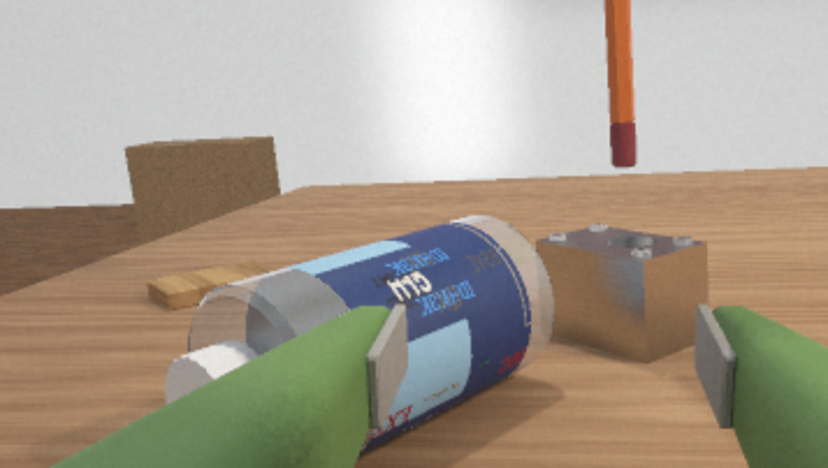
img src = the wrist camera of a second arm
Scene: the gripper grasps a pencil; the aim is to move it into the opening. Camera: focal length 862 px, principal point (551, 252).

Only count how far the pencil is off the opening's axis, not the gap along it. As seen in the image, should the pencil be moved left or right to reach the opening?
Right
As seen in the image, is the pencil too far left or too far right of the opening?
Too far left
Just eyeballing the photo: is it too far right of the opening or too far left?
It's too far left.
